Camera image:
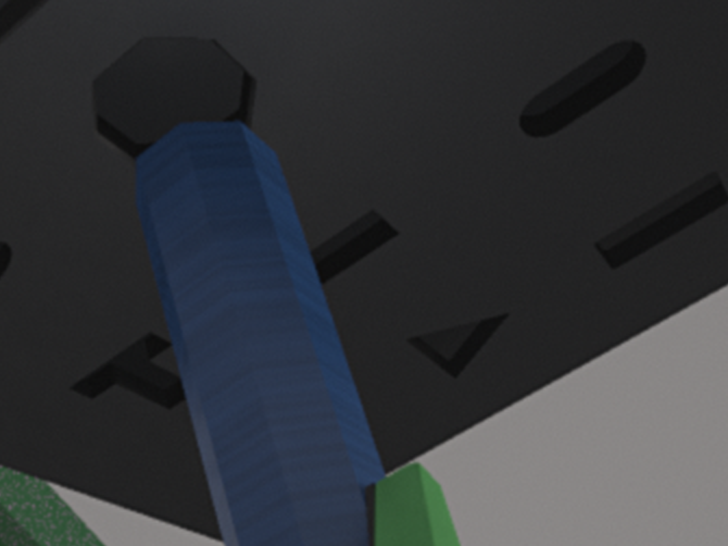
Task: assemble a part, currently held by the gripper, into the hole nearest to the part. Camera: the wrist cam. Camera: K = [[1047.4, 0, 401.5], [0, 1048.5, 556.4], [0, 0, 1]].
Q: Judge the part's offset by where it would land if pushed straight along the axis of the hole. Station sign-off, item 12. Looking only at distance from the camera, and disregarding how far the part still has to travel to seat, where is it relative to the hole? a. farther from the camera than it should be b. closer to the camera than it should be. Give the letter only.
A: a
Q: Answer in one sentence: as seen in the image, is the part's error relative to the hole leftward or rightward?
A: Its error is rightward.
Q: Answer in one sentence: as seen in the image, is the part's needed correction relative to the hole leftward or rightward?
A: Its needed correction is leftward.
